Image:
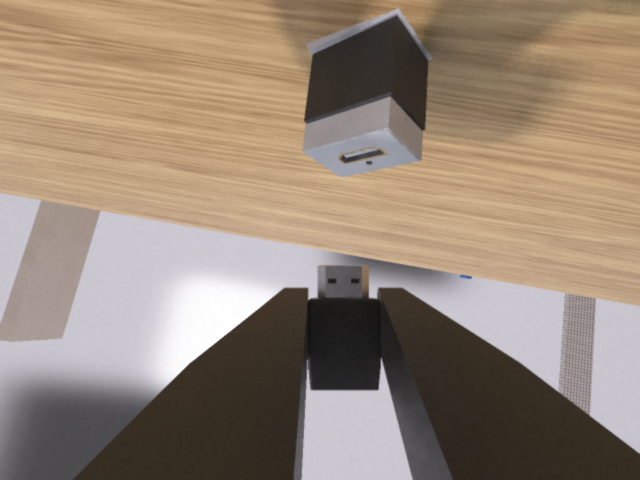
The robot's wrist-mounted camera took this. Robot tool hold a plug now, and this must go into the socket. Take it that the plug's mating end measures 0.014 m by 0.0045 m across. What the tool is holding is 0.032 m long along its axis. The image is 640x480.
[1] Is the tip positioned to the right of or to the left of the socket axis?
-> left
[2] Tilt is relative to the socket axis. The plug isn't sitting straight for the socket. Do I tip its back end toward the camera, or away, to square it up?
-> Toward
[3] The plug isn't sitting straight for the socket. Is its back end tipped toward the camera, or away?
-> Away
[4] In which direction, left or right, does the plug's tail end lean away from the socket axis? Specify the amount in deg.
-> 6° right
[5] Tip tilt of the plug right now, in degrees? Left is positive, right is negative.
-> +6°
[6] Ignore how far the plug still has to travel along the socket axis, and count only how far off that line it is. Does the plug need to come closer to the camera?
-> No.
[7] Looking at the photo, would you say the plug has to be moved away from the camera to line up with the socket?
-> Yes
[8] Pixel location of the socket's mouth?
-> [360, 155]
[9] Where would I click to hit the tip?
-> [343, 265]
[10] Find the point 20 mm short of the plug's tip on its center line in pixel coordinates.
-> [343, 339]
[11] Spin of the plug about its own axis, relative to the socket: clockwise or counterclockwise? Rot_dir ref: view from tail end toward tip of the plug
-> clockwise
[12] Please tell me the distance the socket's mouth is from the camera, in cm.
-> 12.7 cm
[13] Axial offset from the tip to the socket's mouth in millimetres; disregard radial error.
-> 35.2 mm
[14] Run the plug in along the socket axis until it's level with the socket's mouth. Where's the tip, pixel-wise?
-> [353, 149]
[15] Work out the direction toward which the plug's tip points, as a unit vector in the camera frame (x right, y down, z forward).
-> [0.00, -0.99, 0.10]
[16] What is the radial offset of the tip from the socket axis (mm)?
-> 3.8
